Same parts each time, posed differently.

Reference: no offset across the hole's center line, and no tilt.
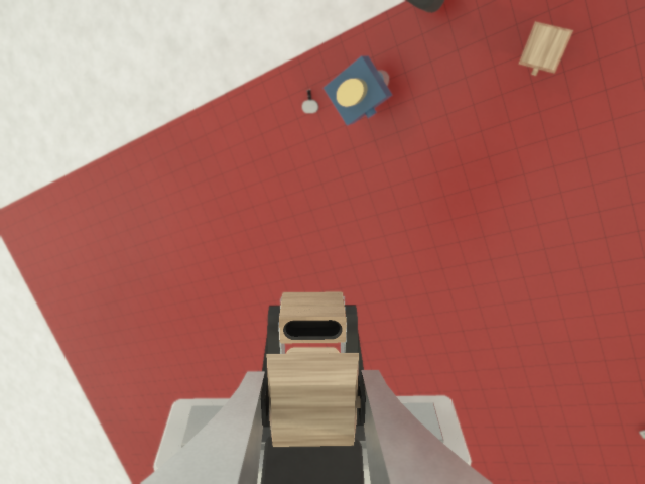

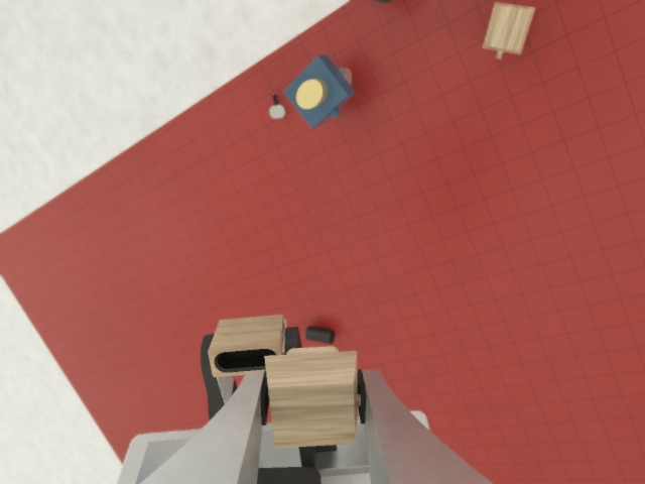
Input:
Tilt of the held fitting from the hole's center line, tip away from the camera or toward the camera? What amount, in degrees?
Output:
0°
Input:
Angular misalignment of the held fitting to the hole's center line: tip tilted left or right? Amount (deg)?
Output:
0°
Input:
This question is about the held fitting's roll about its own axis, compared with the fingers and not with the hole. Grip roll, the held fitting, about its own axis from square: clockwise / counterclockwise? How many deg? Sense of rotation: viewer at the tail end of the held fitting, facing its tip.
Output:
Counterclockwise, 3°
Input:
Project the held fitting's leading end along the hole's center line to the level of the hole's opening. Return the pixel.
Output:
[312, 352]
